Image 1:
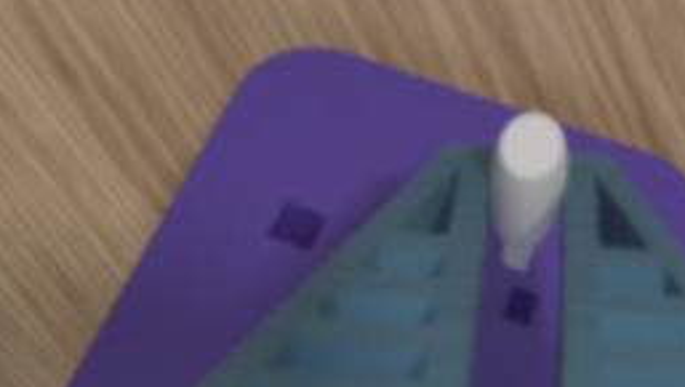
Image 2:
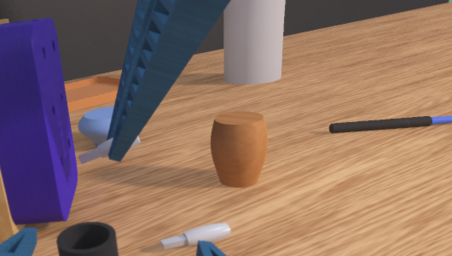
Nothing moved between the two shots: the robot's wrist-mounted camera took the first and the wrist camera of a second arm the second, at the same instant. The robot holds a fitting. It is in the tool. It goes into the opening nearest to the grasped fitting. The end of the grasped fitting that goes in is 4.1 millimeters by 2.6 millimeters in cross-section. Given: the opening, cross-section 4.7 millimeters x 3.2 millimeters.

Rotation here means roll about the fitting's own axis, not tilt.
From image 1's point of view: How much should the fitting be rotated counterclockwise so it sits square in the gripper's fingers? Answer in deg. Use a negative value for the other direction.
15

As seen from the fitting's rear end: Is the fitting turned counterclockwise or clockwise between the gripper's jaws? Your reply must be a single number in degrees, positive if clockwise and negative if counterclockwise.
15
